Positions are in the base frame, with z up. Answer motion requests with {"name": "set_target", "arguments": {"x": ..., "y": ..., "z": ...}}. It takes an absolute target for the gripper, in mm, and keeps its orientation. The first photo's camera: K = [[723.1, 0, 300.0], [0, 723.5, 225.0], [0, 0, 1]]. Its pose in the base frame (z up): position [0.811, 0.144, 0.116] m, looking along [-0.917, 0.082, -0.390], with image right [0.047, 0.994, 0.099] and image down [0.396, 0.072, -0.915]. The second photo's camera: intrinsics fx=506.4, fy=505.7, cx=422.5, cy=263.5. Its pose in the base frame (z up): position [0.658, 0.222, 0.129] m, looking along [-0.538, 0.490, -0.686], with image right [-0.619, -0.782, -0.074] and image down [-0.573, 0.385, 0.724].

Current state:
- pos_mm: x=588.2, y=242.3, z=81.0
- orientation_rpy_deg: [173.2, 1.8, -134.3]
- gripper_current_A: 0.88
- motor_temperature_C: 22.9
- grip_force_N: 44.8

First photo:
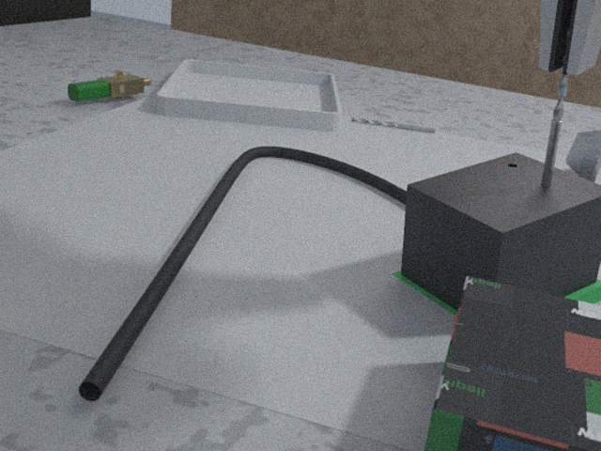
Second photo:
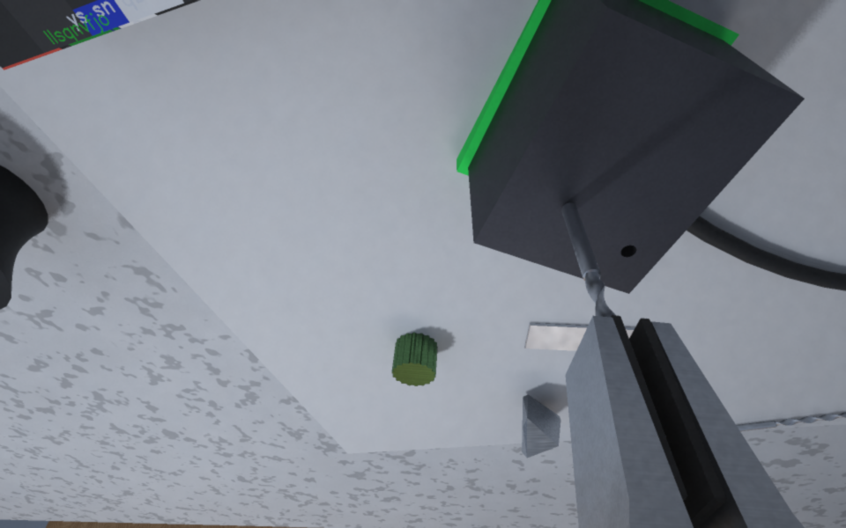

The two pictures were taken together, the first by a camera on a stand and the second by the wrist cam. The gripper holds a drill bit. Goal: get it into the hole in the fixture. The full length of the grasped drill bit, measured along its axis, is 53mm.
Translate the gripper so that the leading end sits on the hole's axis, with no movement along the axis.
{"name": "set_target", "arguments": {"x": 568.8, "y": 236.8, "z": 81.6}}

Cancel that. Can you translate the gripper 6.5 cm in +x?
{"name": "set_target", "arguments": {"x": 653.2, "y": 242.3, "z": 81.0}}
